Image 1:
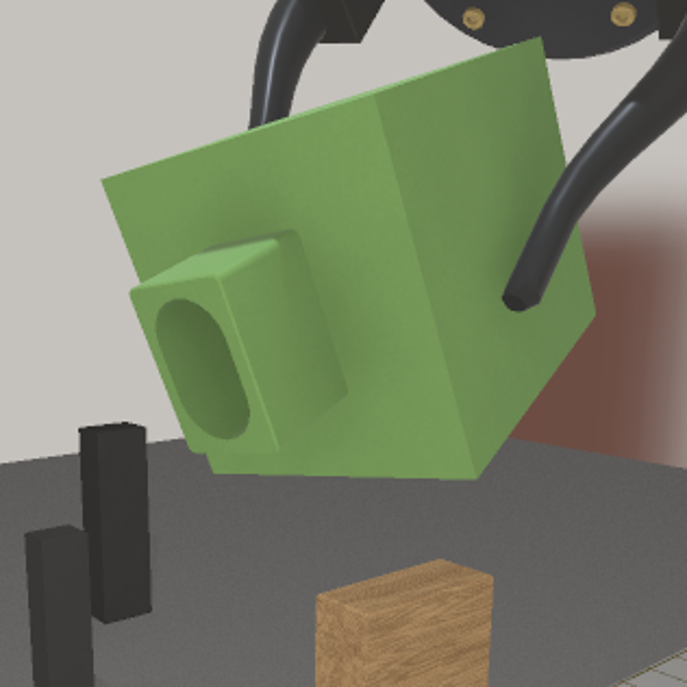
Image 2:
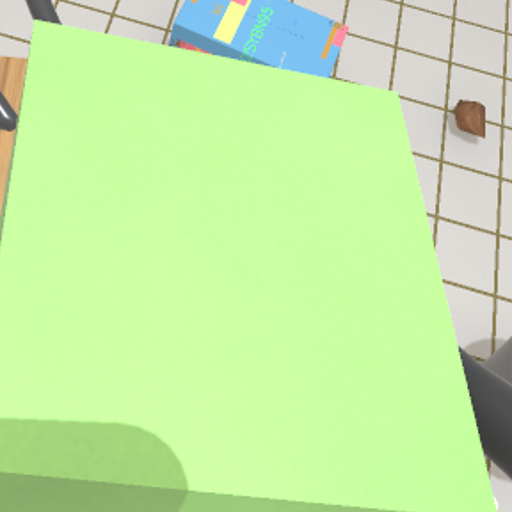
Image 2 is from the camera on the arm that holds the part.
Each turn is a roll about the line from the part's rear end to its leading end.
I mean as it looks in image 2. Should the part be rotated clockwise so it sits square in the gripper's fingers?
No

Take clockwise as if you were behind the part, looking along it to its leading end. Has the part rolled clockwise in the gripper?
Yes

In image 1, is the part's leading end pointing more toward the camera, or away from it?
Toward

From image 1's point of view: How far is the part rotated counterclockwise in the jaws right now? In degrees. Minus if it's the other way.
15
